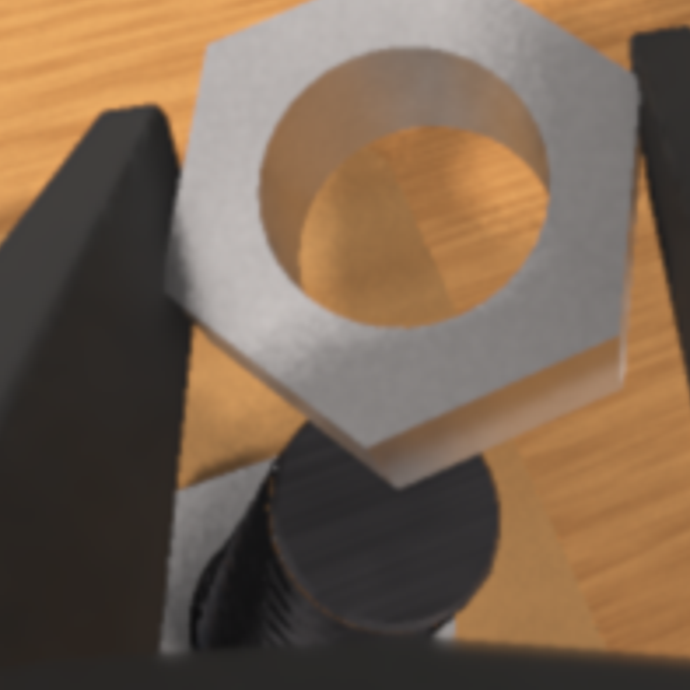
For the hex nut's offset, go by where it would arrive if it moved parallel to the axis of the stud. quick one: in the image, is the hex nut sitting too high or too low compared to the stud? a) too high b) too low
a
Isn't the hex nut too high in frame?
Yes
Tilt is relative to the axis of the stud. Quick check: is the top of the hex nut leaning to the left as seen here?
Yes.
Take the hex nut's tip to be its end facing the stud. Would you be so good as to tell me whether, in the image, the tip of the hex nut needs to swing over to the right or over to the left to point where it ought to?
It needs to swing 21.1° over to the left.
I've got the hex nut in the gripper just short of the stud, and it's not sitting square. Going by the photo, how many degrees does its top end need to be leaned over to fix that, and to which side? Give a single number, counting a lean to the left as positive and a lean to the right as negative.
-21.1°
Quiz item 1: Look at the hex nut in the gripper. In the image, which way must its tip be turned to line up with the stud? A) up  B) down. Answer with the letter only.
B
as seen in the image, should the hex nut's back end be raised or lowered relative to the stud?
it should be raised.
